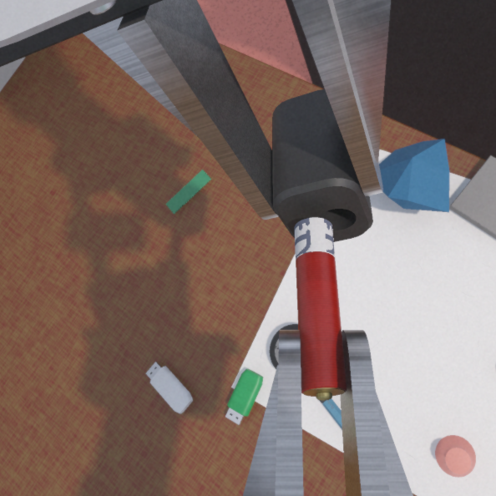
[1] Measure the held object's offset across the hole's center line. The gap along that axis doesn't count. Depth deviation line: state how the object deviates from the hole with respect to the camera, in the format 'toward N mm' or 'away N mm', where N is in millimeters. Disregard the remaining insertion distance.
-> toward 3.2 mm

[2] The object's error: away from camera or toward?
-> Toward the camera.

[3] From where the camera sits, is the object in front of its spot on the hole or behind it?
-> in front

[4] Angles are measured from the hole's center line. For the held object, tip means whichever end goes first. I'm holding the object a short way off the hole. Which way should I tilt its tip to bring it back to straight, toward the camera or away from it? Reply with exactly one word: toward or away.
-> away

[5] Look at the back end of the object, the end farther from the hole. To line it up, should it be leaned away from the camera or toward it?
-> Toward it

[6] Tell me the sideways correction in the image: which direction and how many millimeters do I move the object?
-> Right, 6.8 mm

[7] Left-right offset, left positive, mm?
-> 6.8 mm
